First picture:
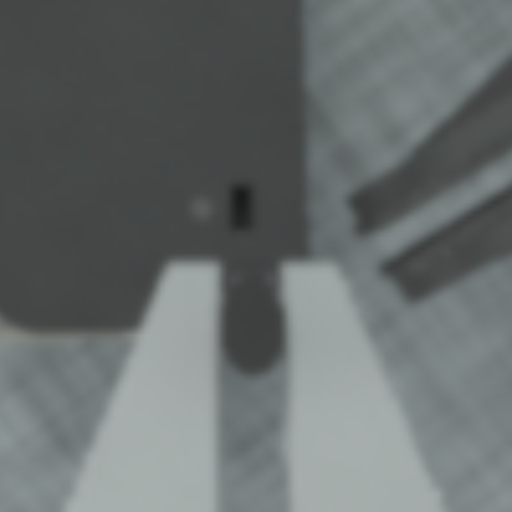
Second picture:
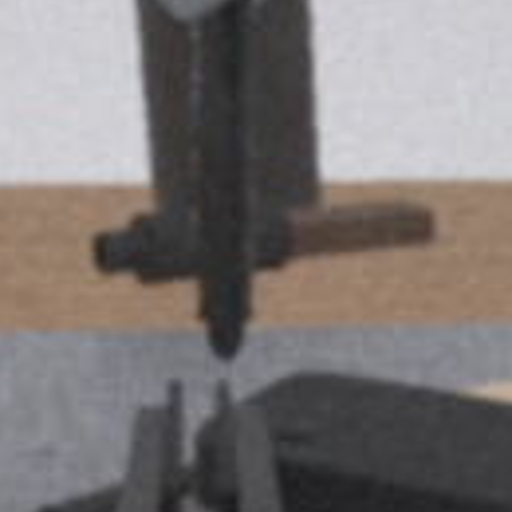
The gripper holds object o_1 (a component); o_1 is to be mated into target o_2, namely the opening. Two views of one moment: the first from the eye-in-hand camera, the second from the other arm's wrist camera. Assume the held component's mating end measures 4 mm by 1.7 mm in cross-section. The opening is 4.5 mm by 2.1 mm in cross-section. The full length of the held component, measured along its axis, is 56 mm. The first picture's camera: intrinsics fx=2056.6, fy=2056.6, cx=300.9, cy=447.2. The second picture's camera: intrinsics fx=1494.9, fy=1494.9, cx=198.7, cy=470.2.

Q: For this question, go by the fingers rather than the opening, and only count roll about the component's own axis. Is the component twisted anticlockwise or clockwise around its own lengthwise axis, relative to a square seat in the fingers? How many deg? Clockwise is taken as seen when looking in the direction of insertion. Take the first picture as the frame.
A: Can't tell exactly from this view: somewhere between 24° clockwise and 5° anticlockwise. I'd look again from closer, or from another side.
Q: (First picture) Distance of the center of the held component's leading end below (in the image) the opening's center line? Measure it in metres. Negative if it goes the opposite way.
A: +0.0084
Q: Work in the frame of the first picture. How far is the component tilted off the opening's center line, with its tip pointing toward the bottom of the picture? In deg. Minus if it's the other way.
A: -2
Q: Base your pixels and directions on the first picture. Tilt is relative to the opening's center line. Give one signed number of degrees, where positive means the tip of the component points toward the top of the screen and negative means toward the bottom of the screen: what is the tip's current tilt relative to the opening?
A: 2
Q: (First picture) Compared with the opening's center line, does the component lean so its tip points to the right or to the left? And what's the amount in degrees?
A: Right, 3°
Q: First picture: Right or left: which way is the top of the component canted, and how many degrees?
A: Left, 3 degrees
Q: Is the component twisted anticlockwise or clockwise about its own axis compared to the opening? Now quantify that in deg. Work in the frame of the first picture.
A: Hard to tell from this view: somewhere between 5° clockwise and 24° anticlockwise. A closer look or another angle would help.
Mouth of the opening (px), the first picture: (241, 208)
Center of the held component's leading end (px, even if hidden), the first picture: (252, 295)
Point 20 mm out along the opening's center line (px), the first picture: (251, 196)
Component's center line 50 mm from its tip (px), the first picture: (252, 321)
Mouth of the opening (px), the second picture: (292, 437)
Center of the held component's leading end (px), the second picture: (225, 360)
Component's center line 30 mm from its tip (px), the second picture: (224, 83)
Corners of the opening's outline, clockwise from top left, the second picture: (270, 437), (279, 431), (314, 438), (306, 443)
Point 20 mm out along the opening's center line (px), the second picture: (297, 260)
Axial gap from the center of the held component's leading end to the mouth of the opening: 0.0078 m
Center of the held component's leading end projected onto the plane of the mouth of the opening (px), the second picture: (225, 426)
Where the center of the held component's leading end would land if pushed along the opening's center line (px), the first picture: (248, 295)
